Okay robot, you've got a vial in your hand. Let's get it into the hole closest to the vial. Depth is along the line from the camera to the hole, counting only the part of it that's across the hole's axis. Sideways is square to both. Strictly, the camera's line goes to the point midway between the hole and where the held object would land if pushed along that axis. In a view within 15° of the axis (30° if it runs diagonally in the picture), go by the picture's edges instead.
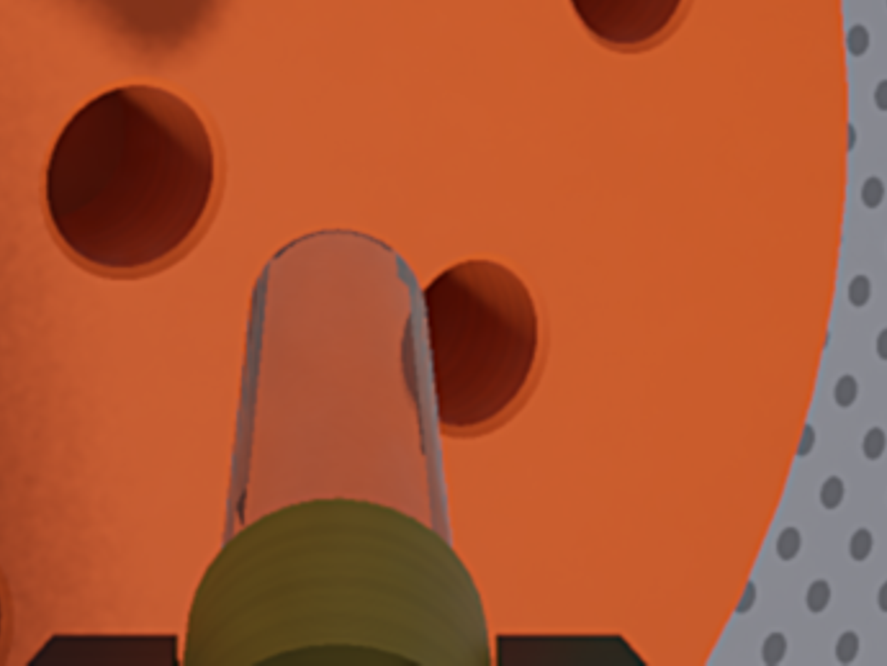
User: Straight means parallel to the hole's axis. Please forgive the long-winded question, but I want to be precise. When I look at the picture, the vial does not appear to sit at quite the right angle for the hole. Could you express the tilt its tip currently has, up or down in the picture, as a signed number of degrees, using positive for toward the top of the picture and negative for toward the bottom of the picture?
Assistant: +21°

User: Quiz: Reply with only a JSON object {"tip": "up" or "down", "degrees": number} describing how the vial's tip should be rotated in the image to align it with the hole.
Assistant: {"tip": "down", "degrees": 21}

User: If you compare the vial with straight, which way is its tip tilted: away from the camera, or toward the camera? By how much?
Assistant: Away from the camera, 22 degrees

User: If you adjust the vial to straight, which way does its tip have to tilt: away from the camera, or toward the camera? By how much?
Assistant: Toward the camera, 22 degrees

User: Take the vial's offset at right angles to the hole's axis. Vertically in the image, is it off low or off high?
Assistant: Low

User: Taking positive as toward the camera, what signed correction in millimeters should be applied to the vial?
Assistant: +2.7 mm
